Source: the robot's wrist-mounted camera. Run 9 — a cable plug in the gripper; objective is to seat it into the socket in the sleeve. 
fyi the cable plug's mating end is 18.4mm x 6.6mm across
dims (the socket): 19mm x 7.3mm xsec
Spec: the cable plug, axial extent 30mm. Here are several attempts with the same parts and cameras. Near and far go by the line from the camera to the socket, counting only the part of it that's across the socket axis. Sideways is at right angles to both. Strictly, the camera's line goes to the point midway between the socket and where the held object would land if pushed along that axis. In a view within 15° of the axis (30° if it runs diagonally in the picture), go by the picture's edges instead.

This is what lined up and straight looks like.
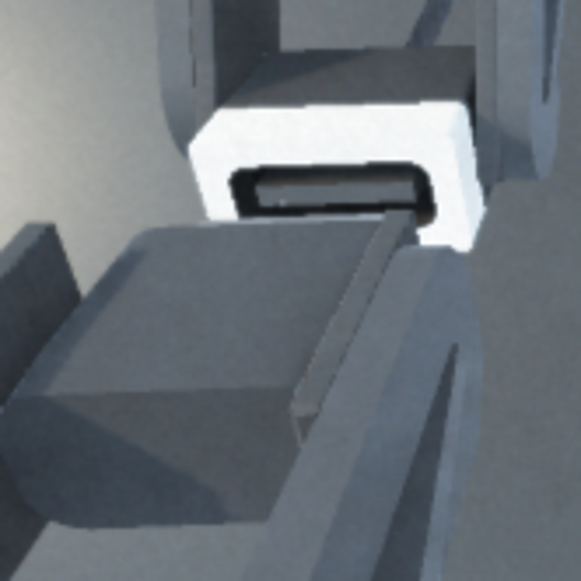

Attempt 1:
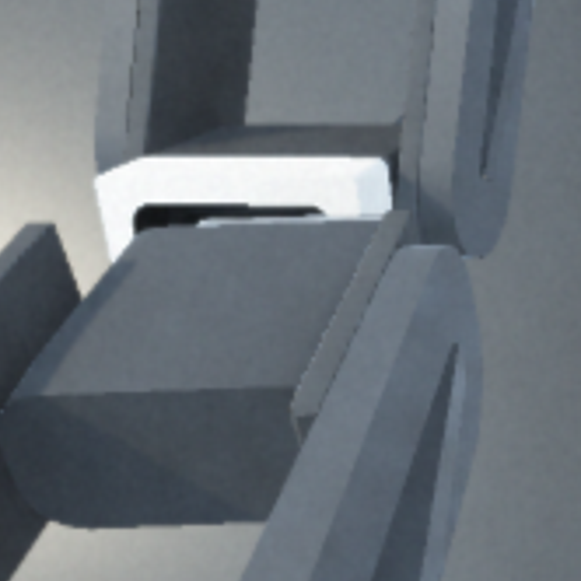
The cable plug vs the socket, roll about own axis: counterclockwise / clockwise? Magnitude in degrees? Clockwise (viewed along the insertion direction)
0°

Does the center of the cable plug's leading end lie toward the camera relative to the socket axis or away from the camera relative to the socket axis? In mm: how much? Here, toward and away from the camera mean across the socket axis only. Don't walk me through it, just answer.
Toward, 7 mm

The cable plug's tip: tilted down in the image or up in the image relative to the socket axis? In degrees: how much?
Up, 14°

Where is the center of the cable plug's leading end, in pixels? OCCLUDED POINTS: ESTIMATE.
(304, 248)

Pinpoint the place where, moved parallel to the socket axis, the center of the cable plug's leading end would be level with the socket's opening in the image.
(316, 240)

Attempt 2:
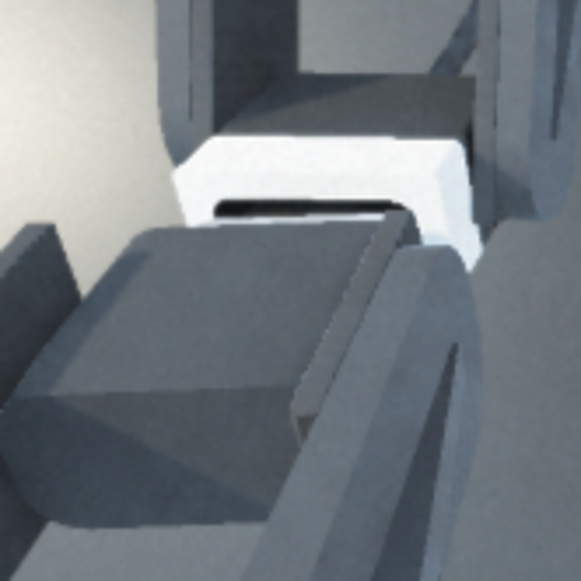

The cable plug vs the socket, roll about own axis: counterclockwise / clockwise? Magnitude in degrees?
0°

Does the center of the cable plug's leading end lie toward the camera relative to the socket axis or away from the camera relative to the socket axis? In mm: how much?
0 mm

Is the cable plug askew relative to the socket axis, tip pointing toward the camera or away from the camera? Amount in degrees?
Away, 5°

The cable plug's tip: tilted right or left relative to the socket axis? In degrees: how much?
Left, 5°

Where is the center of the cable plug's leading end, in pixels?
(304, 248)

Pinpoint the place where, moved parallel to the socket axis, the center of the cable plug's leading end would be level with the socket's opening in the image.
(318, 231)

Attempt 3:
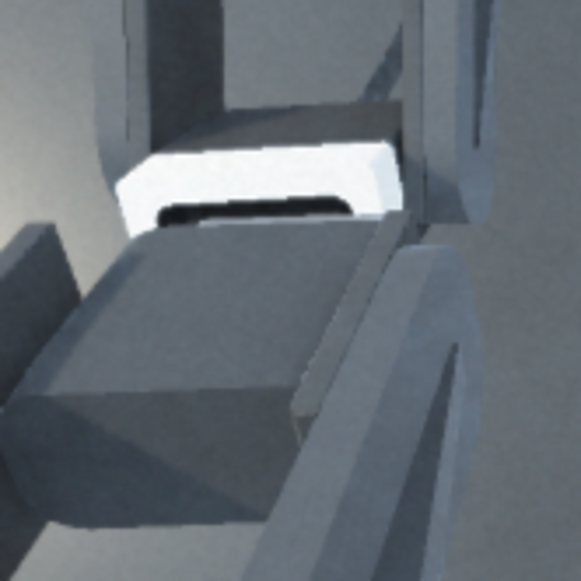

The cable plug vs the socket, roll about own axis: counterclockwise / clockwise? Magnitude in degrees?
Clockwise, 2°

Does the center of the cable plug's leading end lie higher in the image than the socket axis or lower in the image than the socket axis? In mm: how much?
Higher, 3 mm

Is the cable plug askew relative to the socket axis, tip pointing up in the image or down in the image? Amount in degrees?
Up, 7°

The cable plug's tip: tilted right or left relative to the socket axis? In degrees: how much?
0°

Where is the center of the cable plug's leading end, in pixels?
(304, 248)

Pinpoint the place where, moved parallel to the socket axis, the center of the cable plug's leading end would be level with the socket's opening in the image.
(337, 207)

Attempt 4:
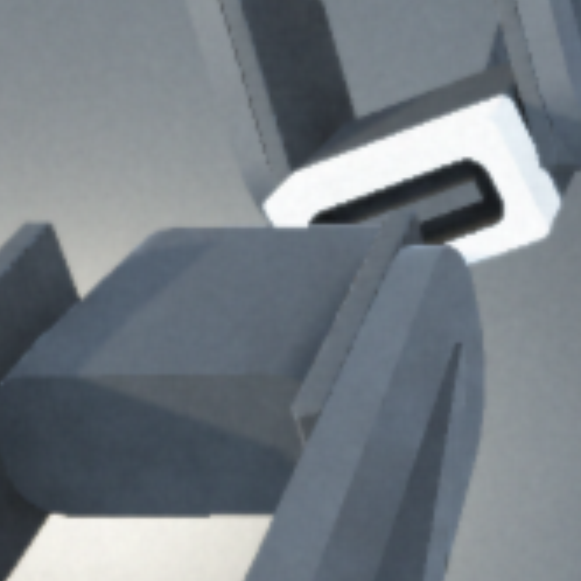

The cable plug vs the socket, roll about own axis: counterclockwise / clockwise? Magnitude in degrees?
Clockwise, 19°

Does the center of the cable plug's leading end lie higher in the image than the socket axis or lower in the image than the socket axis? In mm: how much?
0 mm

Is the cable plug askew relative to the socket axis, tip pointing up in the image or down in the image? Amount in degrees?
Up, 2°

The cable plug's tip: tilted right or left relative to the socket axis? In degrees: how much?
Right, 1°

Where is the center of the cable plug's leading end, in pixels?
(317, 257)

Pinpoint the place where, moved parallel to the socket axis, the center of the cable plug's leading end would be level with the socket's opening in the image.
(348, 219)

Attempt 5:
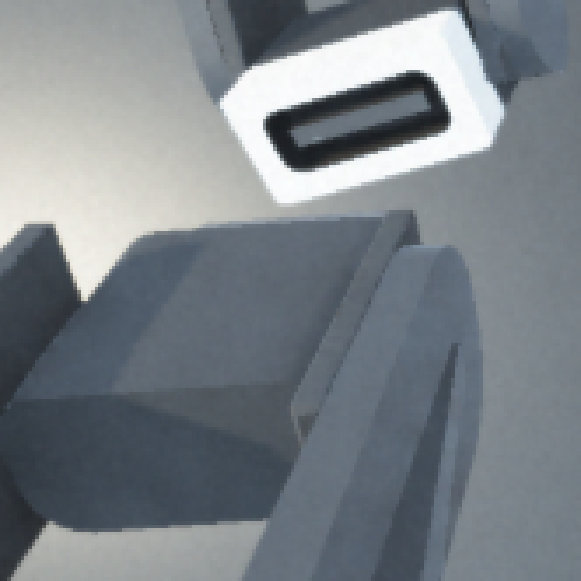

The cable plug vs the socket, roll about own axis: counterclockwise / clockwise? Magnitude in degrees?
Clockwise, 13°

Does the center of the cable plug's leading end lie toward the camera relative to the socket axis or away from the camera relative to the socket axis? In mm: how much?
Away, 2 mm

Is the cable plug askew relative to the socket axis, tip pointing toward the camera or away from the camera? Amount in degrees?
Away, 1°

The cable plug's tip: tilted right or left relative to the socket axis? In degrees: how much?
Left, 1°

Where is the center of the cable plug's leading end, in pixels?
(304, 248)

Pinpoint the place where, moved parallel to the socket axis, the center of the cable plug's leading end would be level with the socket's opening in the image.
(368, 145)

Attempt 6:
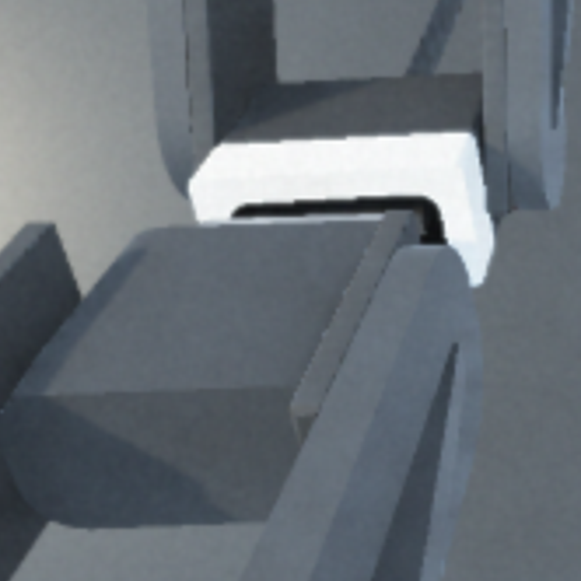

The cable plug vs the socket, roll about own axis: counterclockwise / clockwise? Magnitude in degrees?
Clockwise, 1°

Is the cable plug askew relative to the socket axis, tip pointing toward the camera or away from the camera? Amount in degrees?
Toward, 1°

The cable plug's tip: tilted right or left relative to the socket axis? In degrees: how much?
Right, 1°

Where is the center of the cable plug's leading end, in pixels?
(304, 248)

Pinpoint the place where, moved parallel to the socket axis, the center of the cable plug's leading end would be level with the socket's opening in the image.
(315, 229)
